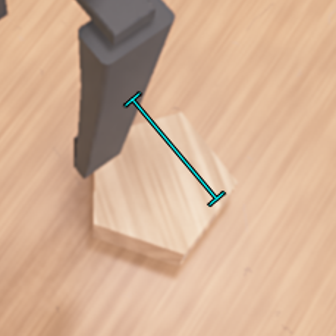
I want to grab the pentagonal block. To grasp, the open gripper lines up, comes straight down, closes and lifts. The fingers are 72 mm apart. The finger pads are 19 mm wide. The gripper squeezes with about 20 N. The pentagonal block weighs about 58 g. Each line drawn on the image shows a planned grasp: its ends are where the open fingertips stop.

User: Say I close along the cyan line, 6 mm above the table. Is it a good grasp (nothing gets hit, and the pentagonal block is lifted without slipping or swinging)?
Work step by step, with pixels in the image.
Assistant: Open fingertips: [132, 99] and [216, 198]
Way in: a finger hits the pentagonal block at [235, 179].
Answer: No
